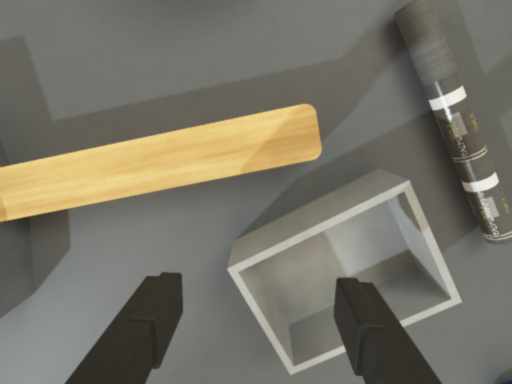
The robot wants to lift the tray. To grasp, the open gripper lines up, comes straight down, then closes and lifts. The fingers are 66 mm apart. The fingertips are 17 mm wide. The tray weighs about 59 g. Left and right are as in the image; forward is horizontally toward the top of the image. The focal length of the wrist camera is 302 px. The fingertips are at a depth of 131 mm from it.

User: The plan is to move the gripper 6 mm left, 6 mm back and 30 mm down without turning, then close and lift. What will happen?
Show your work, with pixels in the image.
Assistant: Open fingertips: [186, 271] and [309, 275]
Their height above the table: 29 mm
Way in: clear.
The fingers overlap it by 8 mm from their tips.
Width at the pads: 12 mm
Once gripped, the pads press on it about 15° from head-on.
Weight: about 59 g
Center of mass: [334, 264], 54 mm horizontally from the middle of where it's gripped
The pads can hold that.
Answer: It's held firmly, and lifts cleanly.
